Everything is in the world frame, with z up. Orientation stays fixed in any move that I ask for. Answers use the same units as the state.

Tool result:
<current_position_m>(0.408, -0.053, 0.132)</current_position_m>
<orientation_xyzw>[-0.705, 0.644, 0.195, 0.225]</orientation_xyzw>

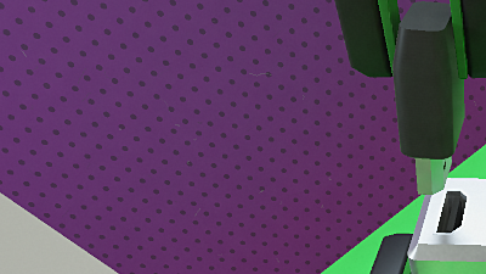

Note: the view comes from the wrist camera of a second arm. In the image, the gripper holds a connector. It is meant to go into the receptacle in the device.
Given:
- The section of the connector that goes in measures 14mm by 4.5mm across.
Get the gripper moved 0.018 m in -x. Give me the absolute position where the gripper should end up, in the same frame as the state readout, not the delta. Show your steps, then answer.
Now at (0.408, -0.053, 0.132)
Move by (-0.018, 0.000, 0.000)
x: 0.408 - 0.018 = 0.390
y: -0.053 + 0.000 = -0.053
z: 0.132 + 0.000 = 0.132
Answer: (0.390, -0.053, 0.132)
